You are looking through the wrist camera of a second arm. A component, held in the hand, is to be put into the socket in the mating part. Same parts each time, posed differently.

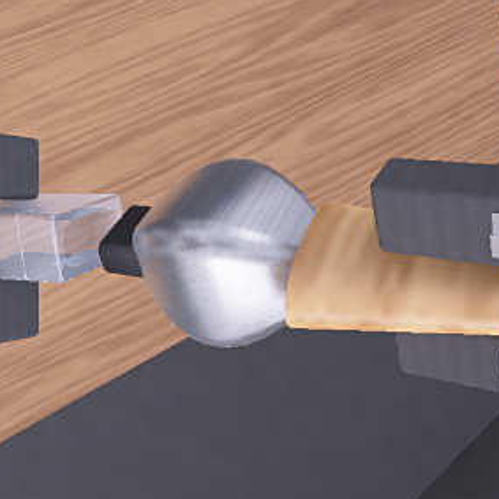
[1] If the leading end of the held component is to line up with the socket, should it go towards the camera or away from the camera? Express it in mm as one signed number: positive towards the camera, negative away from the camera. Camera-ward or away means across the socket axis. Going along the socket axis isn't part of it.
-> -1.6
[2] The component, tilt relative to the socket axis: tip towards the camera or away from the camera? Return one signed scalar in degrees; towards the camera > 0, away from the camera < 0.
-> 6
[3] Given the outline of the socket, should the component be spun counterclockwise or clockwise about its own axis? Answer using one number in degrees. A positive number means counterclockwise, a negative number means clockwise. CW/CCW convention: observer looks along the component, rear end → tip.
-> -22
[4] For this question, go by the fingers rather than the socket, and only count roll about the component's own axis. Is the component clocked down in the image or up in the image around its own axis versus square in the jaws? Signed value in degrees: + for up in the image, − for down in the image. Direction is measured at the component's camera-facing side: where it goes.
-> -1

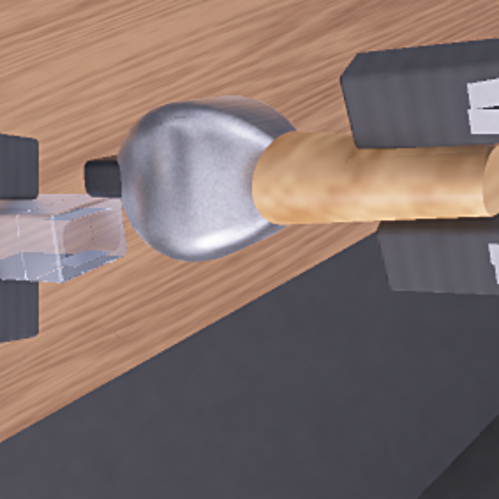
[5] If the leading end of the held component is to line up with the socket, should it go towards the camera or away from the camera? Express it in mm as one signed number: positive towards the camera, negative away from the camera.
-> -1.9
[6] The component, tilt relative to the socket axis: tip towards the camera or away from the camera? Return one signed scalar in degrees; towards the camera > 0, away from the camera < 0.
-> 0
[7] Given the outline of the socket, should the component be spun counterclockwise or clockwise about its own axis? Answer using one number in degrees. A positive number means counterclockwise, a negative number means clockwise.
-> 2
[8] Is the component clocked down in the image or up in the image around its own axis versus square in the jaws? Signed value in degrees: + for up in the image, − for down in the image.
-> 23

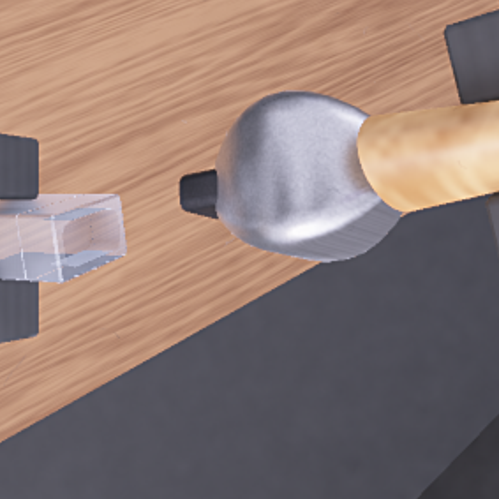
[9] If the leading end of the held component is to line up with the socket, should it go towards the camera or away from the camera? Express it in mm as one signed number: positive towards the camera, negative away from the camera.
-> 4.4
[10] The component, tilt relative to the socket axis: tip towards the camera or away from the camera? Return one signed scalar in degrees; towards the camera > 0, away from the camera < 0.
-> -3
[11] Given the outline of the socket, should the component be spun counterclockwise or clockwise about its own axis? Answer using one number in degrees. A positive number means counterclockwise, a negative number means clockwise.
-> 21

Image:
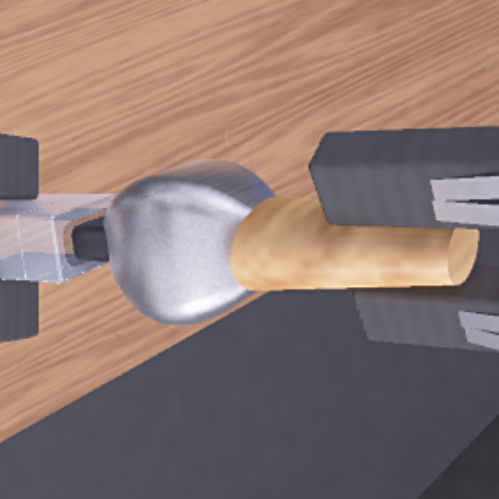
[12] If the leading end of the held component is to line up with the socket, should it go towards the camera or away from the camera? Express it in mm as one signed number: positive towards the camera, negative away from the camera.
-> 0.7
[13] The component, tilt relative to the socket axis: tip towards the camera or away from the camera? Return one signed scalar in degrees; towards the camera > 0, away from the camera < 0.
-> 0
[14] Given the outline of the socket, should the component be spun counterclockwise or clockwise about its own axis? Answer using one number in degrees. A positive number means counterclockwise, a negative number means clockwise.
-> 0
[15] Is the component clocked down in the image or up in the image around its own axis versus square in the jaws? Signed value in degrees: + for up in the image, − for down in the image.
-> 29

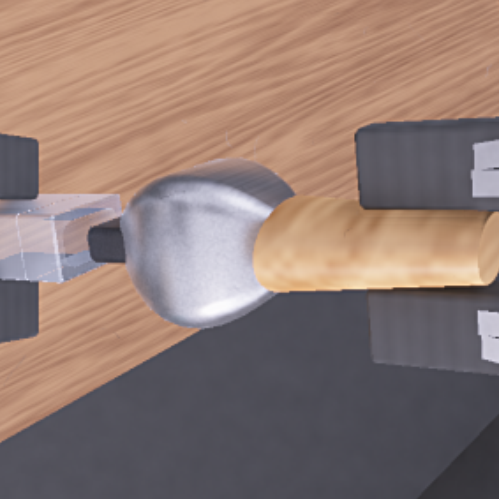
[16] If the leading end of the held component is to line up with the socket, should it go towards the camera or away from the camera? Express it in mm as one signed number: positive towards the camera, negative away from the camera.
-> 0.0
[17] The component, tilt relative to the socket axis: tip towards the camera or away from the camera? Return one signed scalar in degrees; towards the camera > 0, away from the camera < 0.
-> 0
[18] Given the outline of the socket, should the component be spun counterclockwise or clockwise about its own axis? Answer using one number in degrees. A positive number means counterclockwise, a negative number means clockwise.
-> 0
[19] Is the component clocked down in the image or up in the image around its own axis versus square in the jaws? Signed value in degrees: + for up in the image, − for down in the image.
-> 0
